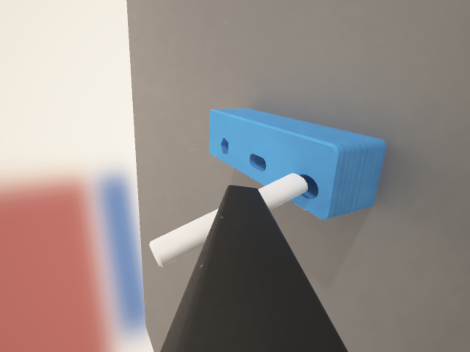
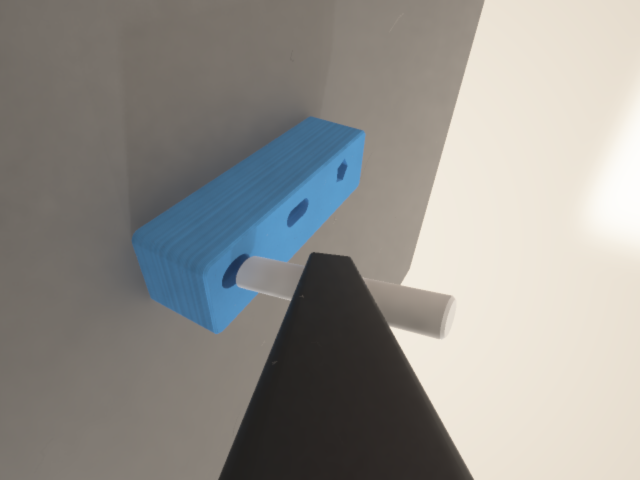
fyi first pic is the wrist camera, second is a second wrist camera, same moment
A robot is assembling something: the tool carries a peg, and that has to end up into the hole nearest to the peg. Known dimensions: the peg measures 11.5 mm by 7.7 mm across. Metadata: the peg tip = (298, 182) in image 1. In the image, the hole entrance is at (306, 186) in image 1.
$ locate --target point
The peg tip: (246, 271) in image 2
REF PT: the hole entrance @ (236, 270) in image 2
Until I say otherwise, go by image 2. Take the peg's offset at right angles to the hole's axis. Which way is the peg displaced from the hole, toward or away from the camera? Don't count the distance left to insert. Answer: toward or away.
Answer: away
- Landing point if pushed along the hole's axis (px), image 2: (242, 269)

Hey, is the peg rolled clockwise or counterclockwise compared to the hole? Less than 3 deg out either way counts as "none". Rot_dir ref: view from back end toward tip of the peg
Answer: Counterclockwise

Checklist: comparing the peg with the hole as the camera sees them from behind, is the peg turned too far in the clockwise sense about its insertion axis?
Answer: No
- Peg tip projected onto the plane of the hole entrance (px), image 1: (302, 181)

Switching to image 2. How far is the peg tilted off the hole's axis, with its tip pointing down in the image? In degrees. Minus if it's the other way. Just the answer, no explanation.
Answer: 9

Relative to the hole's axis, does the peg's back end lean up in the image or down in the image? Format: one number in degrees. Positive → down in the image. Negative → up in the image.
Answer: -9
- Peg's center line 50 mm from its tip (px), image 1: (183, 240)
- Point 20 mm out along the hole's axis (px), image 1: (264, 194)

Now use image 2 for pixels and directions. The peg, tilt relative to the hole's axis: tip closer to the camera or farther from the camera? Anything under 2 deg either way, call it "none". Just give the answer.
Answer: Farther

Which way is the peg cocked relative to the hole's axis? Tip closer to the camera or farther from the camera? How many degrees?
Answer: Farther, 13 deg
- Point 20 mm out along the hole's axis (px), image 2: (294, 297)

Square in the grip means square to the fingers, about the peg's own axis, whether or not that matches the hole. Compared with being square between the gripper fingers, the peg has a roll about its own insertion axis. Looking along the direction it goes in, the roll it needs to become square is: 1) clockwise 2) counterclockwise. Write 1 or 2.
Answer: 1

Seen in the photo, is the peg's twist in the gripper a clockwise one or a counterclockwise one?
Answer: It's a counterclockwise twist.
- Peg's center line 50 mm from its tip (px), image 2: (407, 308)
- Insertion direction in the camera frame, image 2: [-0.87, -0.34, 0.35]

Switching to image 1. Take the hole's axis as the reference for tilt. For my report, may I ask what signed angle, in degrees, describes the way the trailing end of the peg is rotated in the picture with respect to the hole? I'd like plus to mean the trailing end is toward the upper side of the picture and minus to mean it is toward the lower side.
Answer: -14°

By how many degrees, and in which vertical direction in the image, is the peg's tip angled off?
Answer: 14° up

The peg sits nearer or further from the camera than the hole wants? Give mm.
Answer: Further, 1.6 mm.

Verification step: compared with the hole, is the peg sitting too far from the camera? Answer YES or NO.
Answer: YES

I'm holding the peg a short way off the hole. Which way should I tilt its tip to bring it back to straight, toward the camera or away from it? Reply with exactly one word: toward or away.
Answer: away

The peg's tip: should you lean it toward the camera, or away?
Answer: away
